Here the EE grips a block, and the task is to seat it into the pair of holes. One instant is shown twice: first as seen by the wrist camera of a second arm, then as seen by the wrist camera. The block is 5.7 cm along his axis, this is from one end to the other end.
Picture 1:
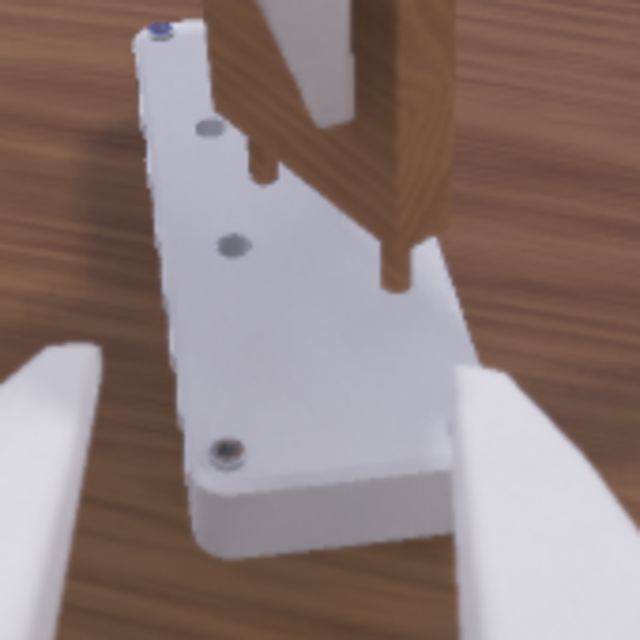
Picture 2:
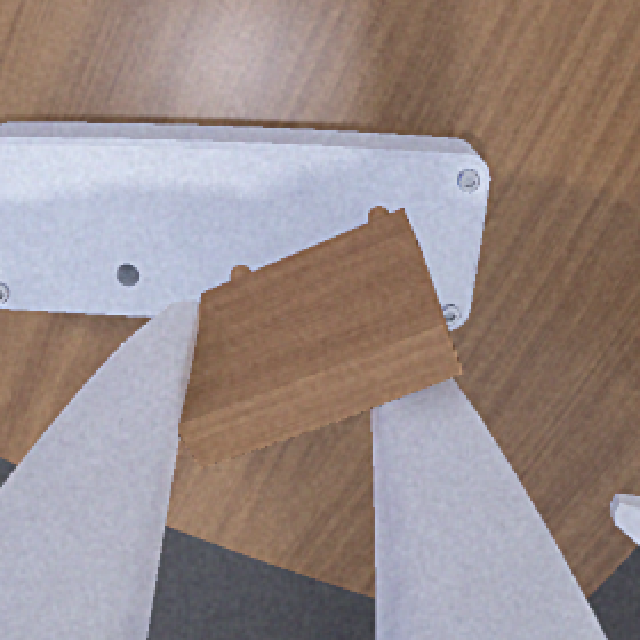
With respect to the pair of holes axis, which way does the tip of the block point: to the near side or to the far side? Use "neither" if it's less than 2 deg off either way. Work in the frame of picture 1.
neither

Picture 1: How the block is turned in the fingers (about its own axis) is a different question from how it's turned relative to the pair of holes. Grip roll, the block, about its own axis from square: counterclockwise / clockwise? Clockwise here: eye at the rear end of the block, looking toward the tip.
counterclockwise

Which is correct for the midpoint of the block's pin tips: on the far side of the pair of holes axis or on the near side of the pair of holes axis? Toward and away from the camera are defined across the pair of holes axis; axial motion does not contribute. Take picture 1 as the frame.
near side

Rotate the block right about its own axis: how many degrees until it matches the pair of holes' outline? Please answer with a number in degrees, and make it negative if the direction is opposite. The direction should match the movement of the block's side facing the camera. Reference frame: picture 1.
-28

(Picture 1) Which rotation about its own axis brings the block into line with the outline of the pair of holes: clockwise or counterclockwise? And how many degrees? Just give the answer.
28 deg clockwise

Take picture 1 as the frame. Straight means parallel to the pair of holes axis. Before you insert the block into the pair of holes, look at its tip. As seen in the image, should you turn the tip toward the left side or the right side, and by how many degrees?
The left side, 2 degrees
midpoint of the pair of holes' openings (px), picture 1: (221, 183)
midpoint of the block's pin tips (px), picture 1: (327, 229)
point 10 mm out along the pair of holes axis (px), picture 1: (219, 136)
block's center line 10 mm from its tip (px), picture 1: (325, 178)
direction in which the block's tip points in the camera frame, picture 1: [0.10, 0.73, 0.67]
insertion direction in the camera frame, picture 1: [0.06, 0.74, 0.67]
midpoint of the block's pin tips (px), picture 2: (308, 244)
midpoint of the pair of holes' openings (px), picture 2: (196, 278)
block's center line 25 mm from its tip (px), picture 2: (311, 300)
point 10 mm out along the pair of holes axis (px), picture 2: (191, 297)
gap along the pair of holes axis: 9.1 mm
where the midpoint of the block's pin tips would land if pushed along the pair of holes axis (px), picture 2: (307, 229)
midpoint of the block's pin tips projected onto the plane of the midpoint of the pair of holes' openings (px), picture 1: (326, 274)
